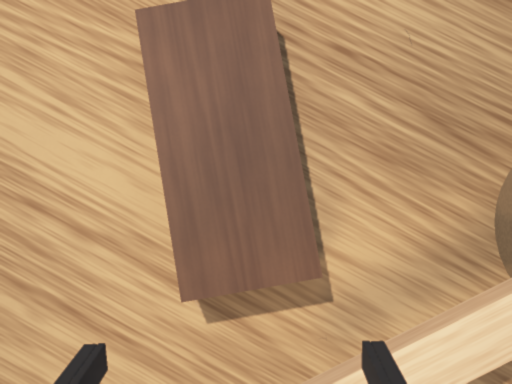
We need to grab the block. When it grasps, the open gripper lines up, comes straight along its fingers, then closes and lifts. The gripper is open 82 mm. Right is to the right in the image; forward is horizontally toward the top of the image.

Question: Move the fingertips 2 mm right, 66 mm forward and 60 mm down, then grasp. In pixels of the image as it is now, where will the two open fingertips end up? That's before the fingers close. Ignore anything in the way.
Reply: (162, 176) and (331, 173)

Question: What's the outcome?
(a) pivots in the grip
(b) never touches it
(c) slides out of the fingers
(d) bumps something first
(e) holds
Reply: e
